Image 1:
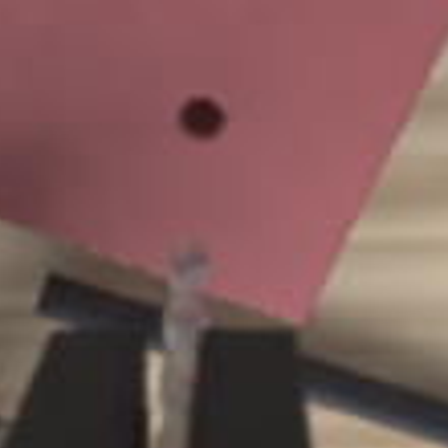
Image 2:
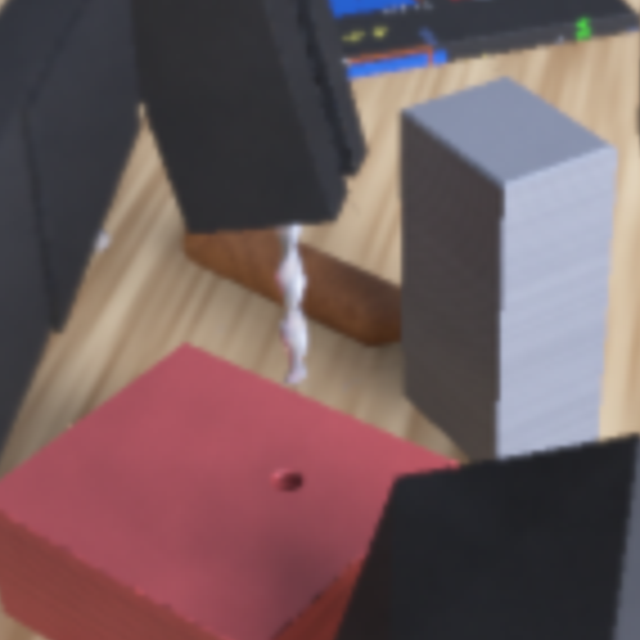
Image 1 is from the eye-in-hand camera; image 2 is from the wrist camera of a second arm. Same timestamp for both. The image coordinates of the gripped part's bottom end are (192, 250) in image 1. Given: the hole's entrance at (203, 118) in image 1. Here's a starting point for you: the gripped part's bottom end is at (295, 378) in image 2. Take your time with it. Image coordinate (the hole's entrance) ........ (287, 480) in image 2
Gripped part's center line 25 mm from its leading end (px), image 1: (179, 424)
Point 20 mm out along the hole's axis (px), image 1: (194, 229)
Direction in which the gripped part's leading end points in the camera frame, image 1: [0.00, -0.61, 0.79]
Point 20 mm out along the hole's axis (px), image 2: (279, 371)
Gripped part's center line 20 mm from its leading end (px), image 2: (288, 256)
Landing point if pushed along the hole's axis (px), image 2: (302, 484)
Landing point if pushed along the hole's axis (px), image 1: (200, 141)
